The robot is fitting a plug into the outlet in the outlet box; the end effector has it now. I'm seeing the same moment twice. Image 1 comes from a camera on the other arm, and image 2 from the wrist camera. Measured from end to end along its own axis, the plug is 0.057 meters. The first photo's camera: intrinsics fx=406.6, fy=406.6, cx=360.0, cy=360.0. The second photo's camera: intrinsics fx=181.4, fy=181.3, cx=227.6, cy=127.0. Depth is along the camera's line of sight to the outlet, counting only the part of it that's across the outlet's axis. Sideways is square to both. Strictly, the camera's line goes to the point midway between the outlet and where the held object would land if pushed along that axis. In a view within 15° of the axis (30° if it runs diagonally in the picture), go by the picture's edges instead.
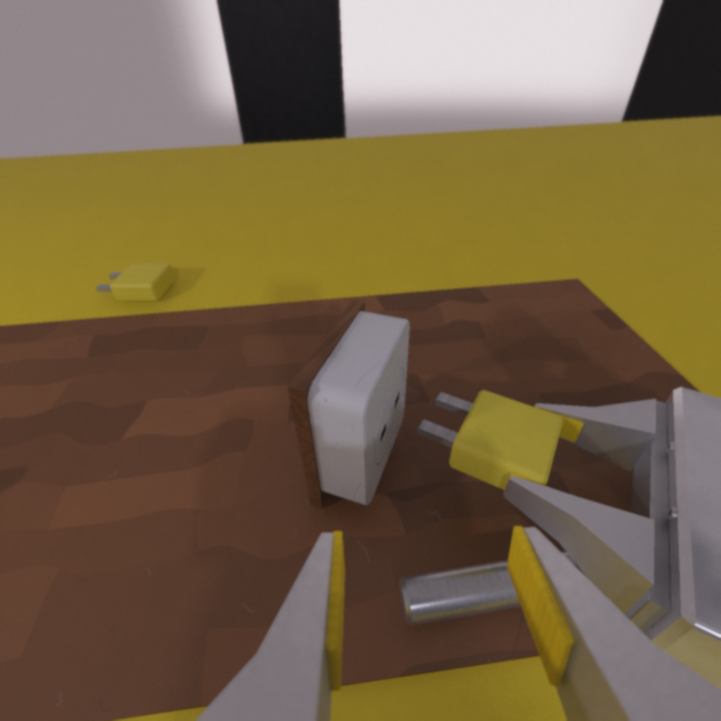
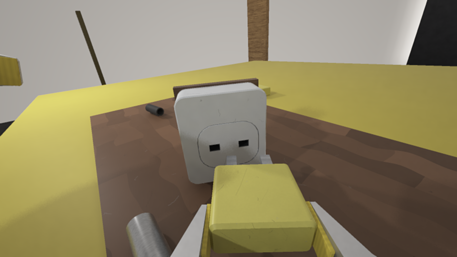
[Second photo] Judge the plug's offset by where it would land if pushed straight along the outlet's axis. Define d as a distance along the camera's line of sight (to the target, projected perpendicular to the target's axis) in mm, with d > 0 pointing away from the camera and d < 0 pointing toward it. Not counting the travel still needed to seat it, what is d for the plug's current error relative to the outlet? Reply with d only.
3.8
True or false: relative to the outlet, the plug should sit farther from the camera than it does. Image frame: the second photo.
False
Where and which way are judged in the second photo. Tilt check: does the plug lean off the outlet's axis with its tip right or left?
right
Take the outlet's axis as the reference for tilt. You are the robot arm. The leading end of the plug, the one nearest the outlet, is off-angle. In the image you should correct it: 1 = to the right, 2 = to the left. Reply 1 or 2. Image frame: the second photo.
2
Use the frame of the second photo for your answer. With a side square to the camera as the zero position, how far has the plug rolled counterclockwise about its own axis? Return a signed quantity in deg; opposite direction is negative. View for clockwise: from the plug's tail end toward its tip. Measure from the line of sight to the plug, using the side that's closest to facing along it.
-9
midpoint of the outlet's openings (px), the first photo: (390, 415)
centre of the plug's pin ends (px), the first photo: (429, 411)
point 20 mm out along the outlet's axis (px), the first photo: (431, 426)
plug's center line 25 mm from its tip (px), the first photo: (479, 431)
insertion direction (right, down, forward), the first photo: [-0.94, -0.21, 0.28]
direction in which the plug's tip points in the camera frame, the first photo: [-0.87, -0.31, 0.40]
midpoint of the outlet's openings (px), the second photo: (229, 145)
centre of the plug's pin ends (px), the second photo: (247, 157)
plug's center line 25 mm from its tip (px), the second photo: (252, 183)
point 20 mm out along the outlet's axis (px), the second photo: (234, 160)
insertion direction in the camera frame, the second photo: [-0.17, -0.40, 0.90]
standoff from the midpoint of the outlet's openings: 16.8 mm
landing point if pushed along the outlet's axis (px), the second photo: (241, 145)
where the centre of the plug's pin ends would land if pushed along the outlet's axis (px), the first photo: (396, 403)
